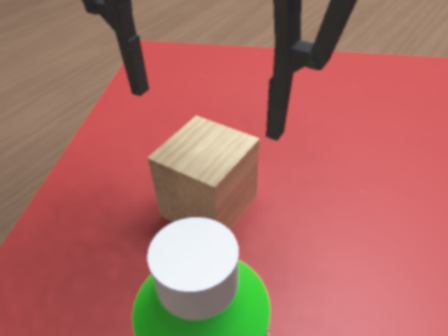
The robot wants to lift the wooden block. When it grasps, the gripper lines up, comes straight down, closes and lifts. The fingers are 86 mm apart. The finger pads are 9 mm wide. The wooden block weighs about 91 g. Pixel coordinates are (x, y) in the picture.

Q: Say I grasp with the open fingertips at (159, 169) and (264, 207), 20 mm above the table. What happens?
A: It's held firmly, and lifts cleanly.
